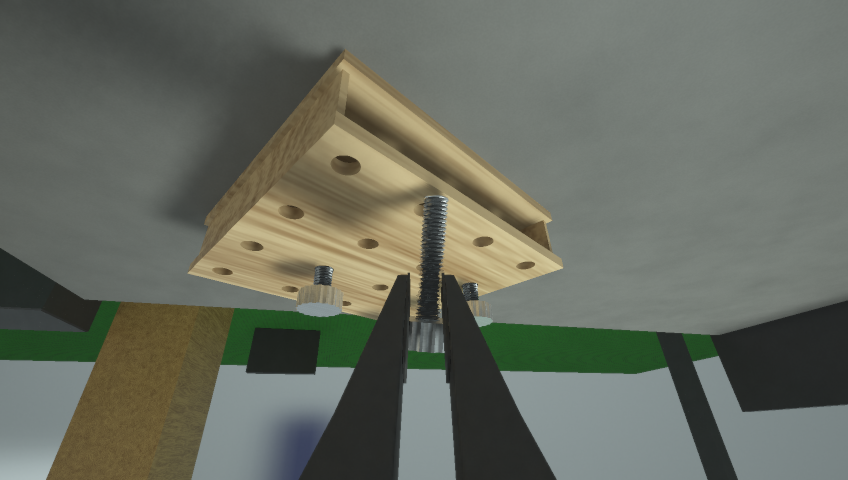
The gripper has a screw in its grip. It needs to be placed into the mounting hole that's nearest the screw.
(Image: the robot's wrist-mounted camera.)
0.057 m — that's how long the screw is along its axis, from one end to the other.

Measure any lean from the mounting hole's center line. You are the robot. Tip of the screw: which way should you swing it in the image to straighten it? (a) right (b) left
b

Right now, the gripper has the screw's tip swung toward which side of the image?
Right

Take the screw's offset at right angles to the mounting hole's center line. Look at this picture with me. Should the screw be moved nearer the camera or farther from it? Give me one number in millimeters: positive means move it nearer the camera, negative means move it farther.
-13 mm

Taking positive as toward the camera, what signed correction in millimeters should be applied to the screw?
-13 mm

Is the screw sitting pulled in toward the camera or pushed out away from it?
Pulled in toward the camera, 13 mm.

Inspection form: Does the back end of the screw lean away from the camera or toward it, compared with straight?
The back end leans 22.5° away from the camera.

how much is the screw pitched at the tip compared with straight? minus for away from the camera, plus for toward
+22.5°

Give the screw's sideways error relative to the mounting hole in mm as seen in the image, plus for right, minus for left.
+4 mm
